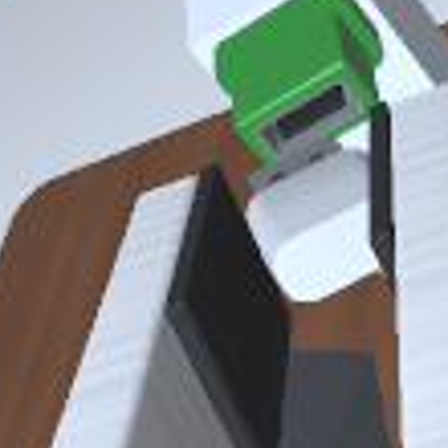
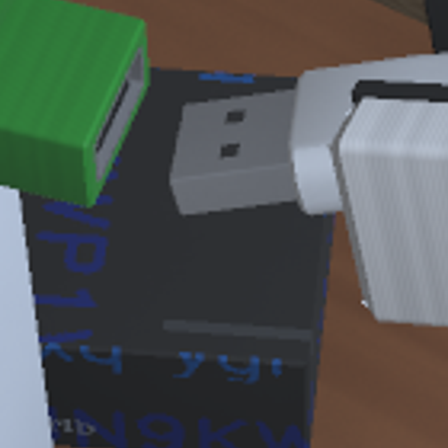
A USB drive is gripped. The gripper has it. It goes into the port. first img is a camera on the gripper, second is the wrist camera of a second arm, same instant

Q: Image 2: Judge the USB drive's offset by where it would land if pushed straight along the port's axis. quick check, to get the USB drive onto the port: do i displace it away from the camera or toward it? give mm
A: away from the camera, 1 mm

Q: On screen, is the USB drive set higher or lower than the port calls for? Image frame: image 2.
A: lower

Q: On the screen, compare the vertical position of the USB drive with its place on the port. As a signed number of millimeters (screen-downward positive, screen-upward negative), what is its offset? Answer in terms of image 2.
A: +3 mm

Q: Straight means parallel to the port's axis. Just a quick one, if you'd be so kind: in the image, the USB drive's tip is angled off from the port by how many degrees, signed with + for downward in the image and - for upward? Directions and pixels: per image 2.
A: +21°

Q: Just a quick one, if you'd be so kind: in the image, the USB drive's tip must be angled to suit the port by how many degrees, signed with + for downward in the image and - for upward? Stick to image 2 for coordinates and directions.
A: -21°
